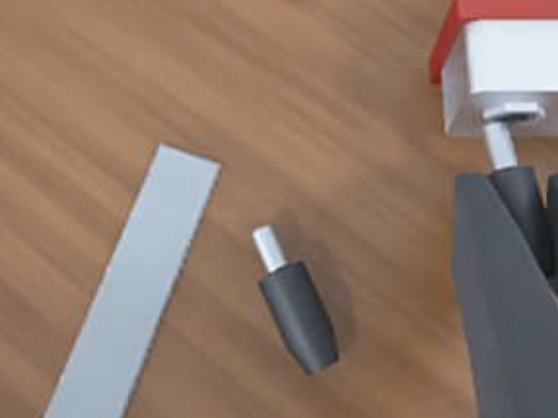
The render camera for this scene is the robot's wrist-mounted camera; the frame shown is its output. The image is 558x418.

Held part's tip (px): (492,123)
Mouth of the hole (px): (514,118)
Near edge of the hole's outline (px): (514,114)
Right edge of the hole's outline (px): (529,117)
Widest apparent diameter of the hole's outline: 29 px
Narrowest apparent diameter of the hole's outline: 8 px
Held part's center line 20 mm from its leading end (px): (518,216)
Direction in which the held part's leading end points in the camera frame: [-0.19, -0.92, 0.36]
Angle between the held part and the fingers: 59 degrees
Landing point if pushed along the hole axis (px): (492,120)
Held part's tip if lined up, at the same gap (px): (515,120)
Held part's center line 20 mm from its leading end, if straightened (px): (501,217)
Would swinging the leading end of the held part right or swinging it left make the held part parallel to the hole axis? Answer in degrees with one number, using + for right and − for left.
10
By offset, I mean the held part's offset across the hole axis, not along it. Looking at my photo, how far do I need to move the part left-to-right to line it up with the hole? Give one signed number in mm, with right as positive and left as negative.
+4.8 mm
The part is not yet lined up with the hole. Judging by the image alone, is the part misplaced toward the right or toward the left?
Toward the left
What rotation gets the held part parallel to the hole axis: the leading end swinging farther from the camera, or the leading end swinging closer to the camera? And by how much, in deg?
Farther, 4 degrees
